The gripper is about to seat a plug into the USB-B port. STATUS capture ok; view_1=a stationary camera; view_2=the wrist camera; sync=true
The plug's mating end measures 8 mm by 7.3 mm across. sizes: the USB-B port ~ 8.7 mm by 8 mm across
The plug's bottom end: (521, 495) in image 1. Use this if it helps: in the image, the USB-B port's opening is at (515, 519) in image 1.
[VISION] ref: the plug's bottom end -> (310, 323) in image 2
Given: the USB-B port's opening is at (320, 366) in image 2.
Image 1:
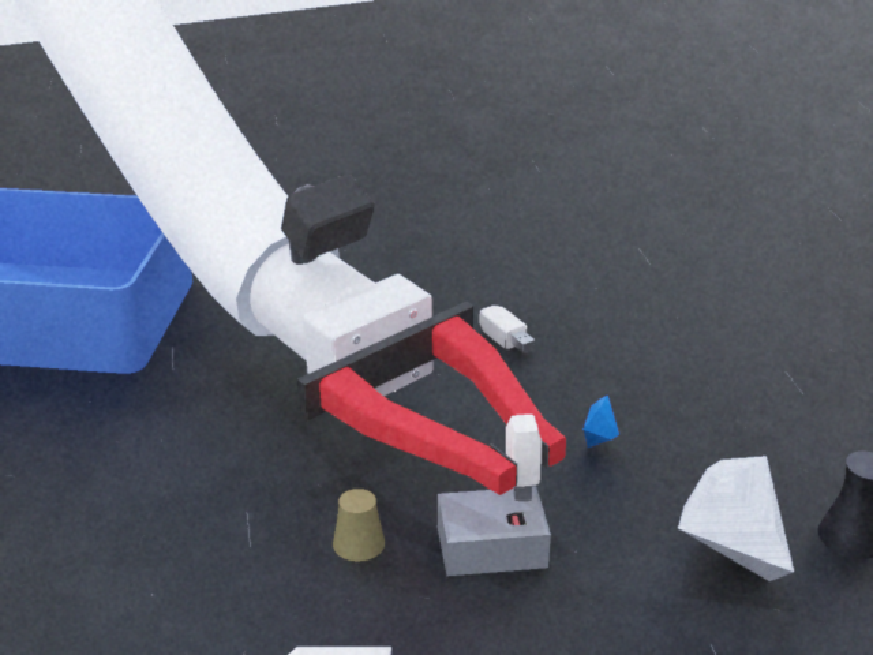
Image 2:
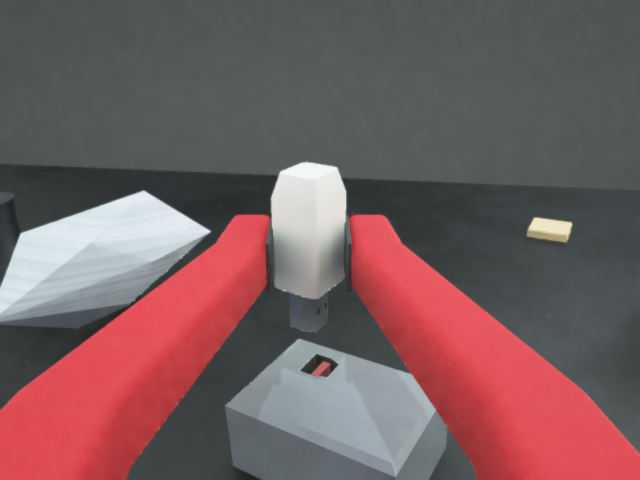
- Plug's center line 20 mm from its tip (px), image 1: (522, 461)
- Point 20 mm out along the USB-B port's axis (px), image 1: (517, 484)
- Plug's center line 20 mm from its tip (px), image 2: (309, 254)
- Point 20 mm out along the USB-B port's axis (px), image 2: (317, 301)
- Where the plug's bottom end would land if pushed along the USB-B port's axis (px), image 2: (312, 364)
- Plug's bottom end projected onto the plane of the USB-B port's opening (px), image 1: (520, 518)
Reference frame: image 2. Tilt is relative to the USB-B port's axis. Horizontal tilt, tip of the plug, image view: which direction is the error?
Left
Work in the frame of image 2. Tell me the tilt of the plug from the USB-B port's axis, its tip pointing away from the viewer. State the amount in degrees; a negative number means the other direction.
-1
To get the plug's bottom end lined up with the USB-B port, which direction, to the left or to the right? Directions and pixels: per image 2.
Right
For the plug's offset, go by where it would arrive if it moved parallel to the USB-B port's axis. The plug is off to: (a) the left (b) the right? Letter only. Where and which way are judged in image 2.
a
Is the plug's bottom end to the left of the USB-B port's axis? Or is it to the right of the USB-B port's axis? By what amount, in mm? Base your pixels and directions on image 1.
2.1 mm right
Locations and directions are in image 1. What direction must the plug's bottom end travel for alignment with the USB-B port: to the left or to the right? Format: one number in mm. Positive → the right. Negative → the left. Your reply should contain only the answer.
-2.1
